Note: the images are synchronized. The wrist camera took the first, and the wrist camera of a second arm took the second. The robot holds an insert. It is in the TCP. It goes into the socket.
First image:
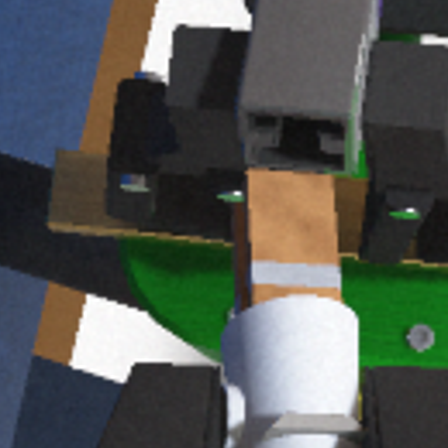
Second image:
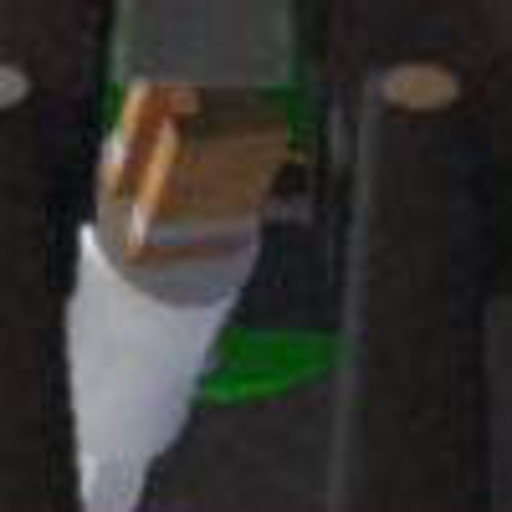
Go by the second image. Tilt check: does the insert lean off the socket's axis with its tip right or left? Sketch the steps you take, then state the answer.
Tip at x=218, y=87
50 mm back along its center line: x=113, y=372
If it were straight, that would be at x=215, y=410
The difference has a component of 102.4 px left
At about 9.82 px/mm, that's 102.4 / 9.82 = 10.4 mm
Its tail end leans asin(10.4 / 50) = 12° that way, so its tip points right
Answer: Right

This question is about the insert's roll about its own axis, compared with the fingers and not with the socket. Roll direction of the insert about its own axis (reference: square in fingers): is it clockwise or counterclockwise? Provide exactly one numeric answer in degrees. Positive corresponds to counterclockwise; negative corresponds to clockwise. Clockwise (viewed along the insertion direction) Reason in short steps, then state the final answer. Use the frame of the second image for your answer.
Across its tip, its midline runs from x=162, y=92 to x=273, y=81
Square in the fingers, that would run from x=160, y=82 to x=275, y=92
So it's rolled about 13° clockwise
Answer: -13

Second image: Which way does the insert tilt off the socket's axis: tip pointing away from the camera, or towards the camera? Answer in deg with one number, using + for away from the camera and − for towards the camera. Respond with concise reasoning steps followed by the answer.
Tip at x=218, y=87
50 mm back along its center line: x=113, y=372
If it were straight, that would be at x=215, y=410
The difference has a component of 30.8 px away from the camera
At about 8.52 px/mm, that's 30.8 / 8.52 = 3.6 mm
Its tail end leans asin(3.6 / 50) = 4° that way, so its tip points towards the camera
Answer: -4

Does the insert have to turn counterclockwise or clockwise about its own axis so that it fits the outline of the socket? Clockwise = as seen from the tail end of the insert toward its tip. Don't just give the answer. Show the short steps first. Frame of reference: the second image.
Across its tip, its midline runs from x=162, y=92 to x=273, y=81
Matched to the socket, that would run from x=160, y=79 to x=275, y=94
So it's rolled about 16° clockwise
Answer: Counterclockwise
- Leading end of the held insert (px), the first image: x=280, y=194
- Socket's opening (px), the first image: x=296, y=143
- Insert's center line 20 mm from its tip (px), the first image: x=289, y=342
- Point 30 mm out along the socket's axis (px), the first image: x=258, y=372
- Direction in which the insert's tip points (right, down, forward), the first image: [-0.04, -0.94, 0.35]
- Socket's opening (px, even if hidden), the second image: x=204, y=24
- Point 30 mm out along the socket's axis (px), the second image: x=204, y=246
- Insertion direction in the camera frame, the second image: [0.00, -0.69, -0.73]
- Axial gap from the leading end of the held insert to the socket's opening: 6.6 mm
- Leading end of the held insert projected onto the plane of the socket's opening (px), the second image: x=218, y=33
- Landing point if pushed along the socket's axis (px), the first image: x=288, y=146
